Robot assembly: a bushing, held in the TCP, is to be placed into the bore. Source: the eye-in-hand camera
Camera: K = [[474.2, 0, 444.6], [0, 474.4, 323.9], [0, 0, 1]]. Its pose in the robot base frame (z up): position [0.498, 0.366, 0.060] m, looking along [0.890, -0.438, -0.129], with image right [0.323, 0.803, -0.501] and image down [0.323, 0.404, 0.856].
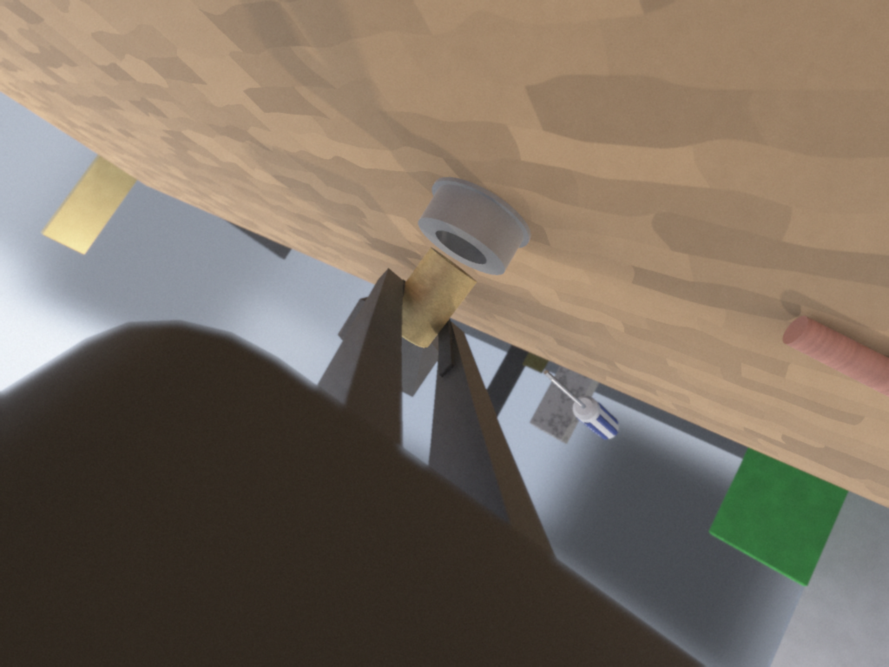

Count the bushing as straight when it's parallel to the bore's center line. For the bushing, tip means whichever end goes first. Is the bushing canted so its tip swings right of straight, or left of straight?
Right

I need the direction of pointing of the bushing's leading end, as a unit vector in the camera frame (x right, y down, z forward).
[0.60, -0.79, -0.16]

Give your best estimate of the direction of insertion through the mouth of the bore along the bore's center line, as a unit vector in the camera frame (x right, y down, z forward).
[0.50, -0.86, 0.13]

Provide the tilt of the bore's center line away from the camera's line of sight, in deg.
74

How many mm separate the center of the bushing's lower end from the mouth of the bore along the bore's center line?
6.1 mm

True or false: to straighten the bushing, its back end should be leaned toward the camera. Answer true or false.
true

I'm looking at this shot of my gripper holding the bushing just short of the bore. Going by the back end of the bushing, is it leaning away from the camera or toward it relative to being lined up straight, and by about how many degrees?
Away from the camera, 17°

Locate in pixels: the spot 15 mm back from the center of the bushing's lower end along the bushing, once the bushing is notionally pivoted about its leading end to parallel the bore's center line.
[431, 302]

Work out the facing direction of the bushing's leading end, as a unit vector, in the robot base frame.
[-0.20, 0.23, -0.95]

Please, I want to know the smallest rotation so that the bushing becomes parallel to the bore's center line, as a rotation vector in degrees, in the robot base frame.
[-13, -12, 0]

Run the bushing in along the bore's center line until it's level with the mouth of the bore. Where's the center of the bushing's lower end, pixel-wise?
[462, 249]

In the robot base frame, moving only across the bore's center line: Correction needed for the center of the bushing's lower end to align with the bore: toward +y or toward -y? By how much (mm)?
0.5 mm -y

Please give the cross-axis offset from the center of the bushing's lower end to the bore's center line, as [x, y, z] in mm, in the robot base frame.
[-0.8, -0.5, 0.0]

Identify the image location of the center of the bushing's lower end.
[454, 264]
